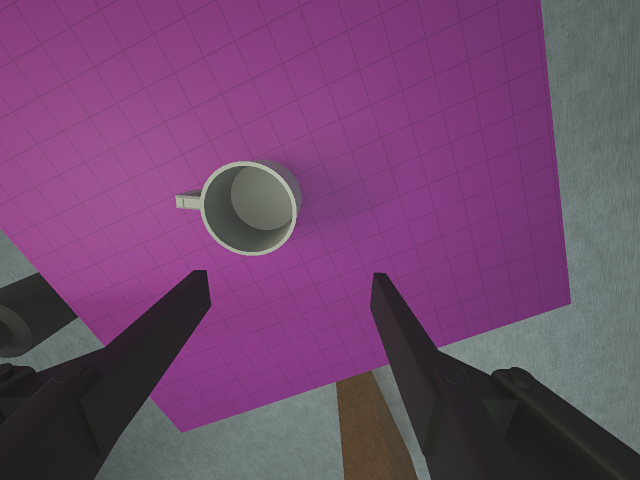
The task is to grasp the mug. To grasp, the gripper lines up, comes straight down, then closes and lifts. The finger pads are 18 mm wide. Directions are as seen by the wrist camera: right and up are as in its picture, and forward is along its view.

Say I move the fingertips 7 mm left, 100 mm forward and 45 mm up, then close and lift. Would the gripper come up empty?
Yes
